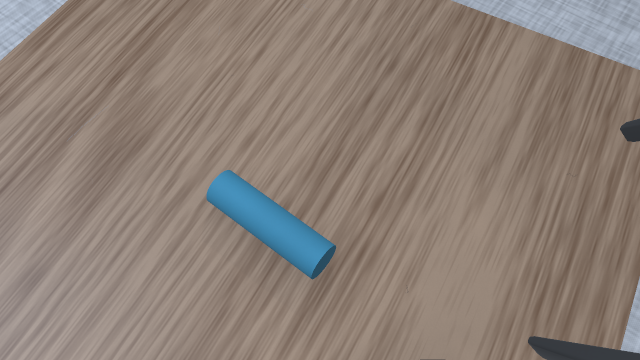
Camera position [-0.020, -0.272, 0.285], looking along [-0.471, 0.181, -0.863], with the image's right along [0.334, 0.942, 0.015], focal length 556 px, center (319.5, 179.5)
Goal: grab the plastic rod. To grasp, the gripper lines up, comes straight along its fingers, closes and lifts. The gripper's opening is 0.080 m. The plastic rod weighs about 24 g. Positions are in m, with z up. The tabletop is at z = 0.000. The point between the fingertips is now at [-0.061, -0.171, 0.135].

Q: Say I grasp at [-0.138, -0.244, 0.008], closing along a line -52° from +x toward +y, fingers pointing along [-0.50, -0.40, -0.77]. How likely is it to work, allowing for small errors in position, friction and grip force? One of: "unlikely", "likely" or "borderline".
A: likely
